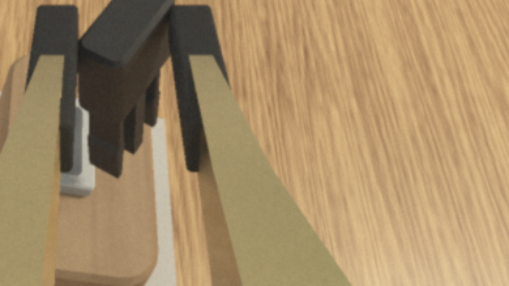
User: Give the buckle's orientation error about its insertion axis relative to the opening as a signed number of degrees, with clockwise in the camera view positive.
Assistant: 31.9°
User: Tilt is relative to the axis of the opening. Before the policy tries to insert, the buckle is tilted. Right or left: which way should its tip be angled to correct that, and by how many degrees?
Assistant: Left, 13.4 degrees
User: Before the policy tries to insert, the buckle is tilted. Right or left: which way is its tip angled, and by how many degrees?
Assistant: Right, 13.4 degrees
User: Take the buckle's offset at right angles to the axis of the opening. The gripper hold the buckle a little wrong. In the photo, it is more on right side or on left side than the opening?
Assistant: Right side
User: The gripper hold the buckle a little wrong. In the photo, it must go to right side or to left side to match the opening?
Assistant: Left side
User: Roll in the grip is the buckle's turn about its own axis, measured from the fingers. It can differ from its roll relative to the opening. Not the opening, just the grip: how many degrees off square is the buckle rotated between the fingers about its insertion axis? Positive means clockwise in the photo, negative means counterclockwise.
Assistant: 31.9°
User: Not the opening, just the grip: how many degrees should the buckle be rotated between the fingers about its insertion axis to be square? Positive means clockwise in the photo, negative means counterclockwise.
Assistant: -31.9°
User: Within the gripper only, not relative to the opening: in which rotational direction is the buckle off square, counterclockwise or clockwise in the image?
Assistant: Clockwise
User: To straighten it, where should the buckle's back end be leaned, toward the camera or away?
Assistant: It should be leaned away from the camera.
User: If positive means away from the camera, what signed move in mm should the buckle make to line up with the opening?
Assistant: +5.6 mm
